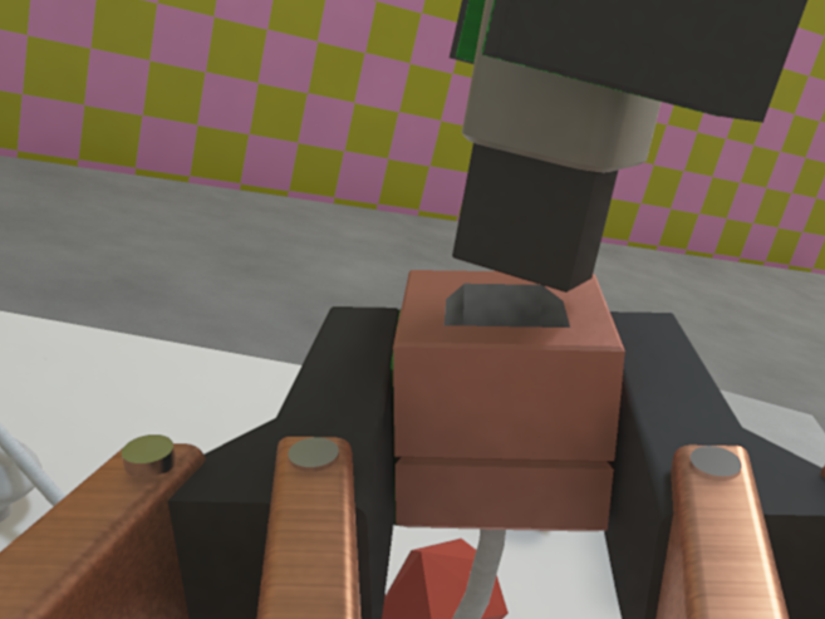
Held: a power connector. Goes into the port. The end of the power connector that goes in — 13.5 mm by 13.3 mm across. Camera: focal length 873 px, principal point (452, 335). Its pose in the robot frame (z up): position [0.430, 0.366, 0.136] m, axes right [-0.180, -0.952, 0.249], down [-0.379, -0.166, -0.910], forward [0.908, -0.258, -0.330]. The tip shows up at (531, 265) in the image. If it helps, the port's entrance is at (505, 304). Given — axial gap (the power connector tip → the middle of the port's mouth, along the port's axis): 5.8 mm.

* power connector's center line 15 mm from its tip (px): (560, 130)
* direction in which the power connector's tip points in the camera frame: [-0.18, 0.93, 0.33]
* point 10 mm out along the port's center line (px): (508, 221)
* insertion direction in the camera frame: [-0.01, 0.92, 0.40]
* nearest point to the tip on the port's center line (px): (506, 256)
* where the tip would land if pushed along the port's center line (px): (528, 314)
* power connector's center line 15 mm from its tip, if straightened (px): (537, 129)
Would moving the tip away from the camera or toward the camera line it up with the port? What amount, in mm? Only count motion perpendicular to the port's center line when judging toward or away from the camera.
away, 2.9 mm
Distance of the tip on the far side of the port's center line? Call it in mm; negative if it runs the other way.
-2.9
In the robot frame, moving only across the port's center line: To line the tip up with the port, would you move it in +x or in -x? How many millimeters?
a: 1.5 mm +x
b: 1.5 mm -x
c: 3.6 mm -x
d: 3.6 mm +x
d
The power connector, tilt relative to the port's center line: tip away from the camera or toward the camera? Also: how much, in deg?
toward, 4°
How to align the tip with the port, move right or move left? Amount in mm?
left, 2.8 mm
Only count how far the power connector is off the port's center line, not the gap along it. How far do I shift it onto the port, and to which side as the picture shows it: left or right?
2.8 mm to the left
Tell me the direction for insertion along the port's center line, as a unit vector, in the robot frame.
[0.01, -0.24, -0.97]
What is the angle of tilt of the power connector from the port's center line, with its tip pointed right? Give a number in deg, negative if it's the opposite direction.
-9
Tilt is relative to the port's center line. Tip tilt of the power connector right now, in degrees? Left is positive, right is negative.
+9°
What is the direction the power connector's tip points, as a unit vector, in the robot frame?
[-0.02, -0.07, -1.00]
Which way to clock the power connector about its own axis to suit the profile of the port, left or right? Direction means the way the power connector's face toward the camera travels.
right
